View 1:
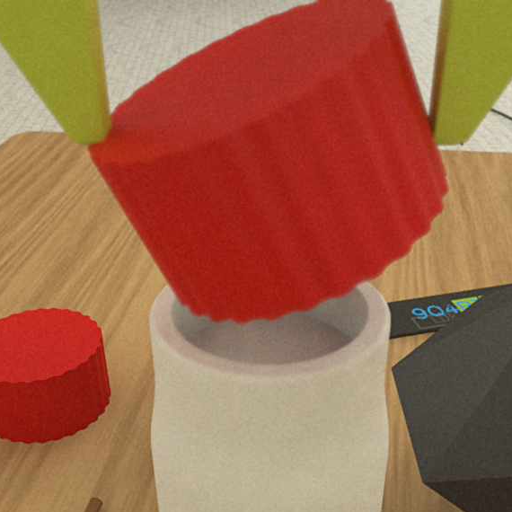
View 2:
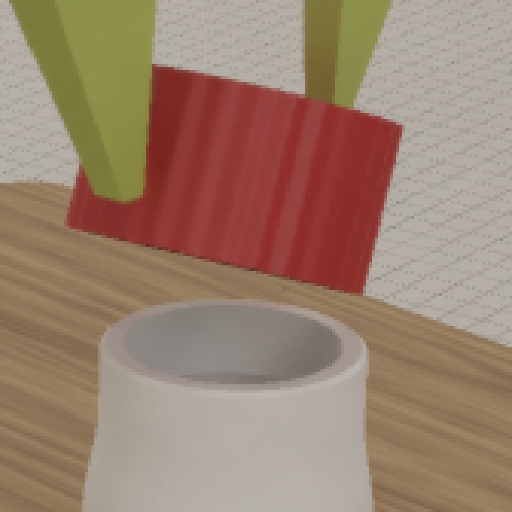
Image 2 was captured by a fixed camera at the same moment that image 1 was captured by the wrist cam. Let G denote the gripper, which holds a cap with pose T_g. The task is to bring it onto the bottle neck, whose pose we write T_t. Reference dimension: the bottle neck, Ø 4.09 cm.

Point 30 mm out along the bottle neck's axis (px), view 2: (239, 159)
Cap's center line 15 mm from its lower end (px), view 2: (236, 164)
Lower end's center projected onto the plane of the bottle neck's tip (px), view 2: (209, 352)
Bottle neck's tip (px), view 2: (232, 343)
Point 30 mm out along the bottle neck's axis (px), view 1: (269, 133)
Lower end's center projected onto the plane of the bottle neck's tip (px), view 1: (301, 307)
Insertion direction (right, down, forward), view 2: [0.03, 0.93, 0.37]
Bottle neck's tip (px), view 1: (269, 306)
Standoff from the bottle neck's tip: 15 mm
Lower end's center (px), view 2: (212, 260)
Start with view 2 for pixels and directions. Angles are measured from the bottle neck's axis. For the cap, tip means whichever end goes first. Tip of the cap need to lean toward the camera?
No
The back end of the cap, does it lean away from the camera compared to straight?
Yes
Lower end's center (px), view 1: (304, 226)
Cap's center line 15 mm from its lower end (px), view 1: (266, 143)
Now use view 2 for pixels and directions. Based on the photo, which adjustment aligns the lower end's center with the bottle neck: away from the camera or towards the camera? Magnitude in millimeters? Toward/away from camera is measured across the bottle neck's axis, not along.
4 mm away
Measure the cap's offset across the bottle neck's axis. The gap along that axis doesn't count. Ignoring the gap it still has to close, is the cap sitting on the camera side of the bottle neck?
Yes
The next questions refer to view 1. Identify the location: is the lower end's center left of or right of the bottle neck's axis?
Right
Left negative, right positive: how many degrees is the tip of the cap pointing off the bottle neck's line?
24°
